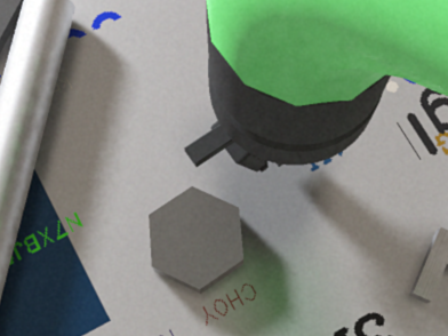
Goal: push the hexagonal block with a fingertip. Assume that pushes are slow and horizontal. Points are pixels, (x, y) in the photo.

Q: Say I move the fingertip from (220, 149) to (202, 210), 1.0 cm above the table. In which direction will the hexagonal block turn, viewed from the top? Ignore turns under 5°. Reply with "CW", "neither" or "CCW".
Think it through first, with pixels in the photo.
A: In the photo, it goes mostly down.
The center of mass is at (196, 240).
The push's line passes through the center of mass.
Pushing down, through the center of mass, slides it with almost no turn.
Answer: neither
